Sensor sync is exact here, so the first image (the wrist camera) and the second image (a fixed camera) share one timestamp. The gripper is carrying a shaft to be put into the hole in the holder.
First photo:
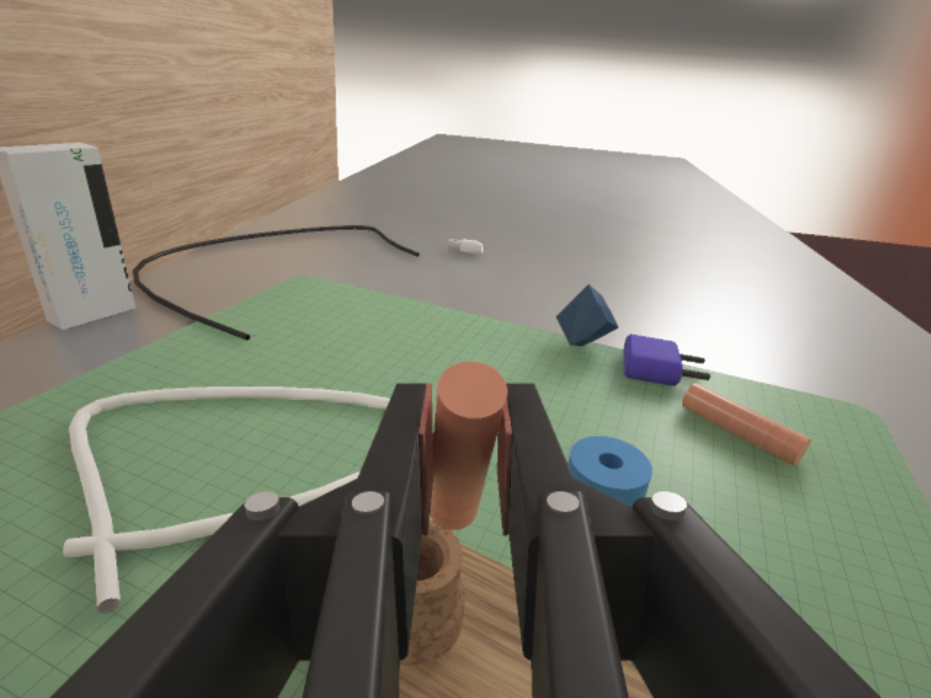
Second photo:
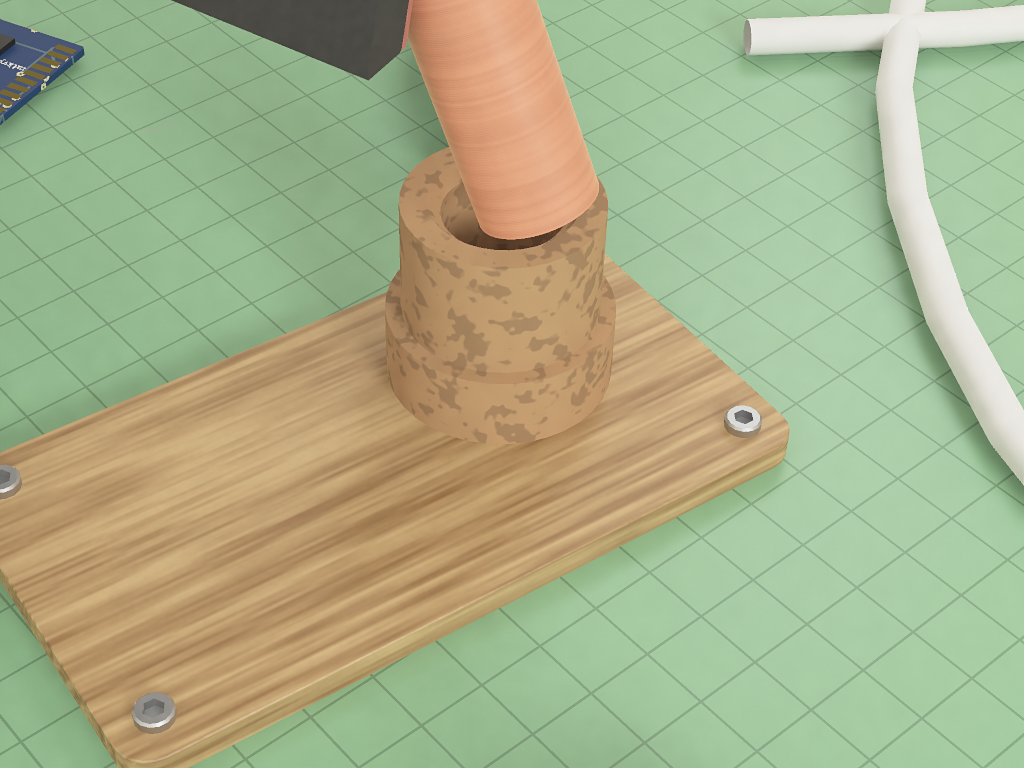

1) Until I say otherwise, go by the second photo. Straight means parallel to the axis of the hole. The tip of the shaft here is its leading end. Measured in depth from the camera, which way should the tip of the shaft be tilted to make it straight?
Away from the camera

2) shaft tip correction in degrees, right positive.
-20

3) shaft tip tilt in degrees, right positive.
20

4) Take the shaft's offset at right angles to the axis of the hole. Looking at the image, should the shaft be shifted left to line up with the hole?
Yes

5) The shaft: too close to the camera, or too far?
Too close
